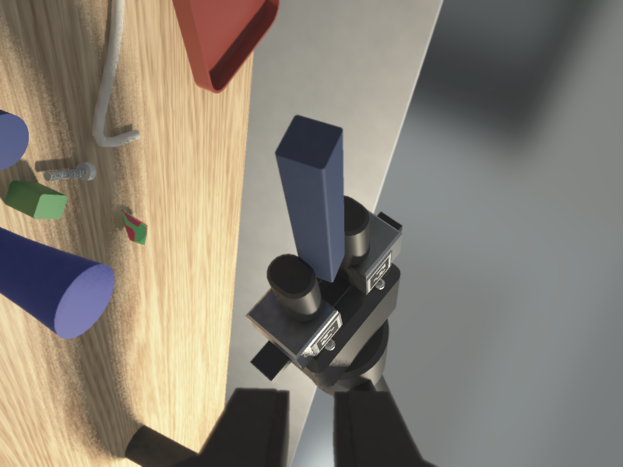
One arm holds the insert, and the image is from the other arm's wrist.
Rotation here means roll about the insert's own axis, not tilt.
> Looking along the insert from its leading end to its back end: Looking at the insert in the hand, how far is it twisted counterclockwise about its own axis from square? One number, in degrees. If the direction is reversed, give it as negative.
17.8

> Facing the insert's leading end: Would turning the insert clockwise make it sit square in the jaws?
Yes

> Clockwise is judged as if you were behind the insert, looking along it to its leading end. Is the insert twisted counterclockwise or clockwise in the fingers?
Clockwise
